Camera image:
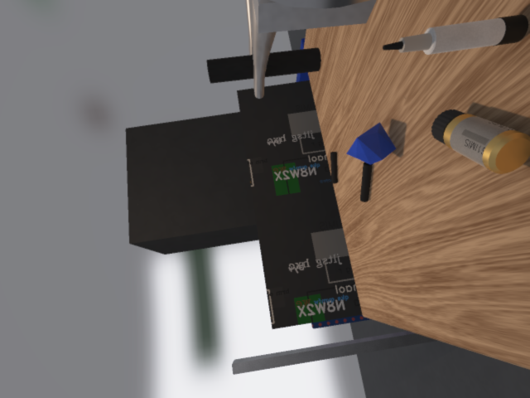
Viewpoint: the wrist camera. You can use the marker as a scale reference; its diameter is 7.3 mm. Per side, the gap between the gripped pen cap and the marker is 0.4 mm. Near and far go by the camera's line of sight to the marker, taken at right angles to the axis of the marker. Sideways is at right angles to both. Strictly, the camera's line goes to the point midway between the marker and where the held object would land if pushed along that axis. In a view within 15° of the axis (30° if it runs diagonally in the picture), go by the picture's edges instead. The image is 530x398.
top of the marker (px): [383, 47]
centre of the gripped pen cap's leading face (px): [318, 59]
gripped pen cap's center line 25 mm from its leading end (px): [265, 65]
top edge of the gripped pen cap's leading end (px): [318, 47]
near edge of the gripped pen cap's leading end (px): [321, 59]
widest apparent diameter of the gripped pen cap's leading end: 24 px
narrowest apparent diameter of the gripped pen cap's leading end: 5 px
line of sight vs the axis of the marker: 66°
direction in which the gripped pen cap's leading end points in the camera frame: [0.99, -0.13, 0.04]
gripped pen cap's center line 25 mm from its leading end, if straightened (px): [265, 66]
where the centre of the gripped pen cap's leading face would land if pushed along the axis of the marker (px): [385, 50]
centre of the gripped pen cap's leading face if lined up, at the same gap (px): [317, 57]

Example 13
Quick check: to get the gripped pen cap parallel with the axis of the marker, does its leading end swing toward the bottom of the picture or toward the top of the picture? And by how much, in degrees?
up, 1°

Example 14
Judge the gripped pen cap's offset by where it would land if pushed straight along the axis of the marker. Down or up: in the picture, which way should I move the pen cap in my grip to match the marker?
up

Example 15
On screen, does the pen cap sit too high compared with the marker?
No

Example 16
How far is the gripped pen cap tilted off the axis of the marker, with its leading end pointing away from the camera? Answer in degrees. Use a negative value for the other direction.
0

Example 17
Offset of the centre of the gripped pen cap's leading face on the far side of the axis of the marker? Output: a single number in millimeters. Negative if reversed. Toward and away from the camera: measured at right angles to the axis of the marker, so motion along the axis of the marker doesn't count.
-2

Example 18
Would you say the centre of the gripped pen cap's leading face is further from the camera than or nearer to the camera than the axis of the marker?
nearer
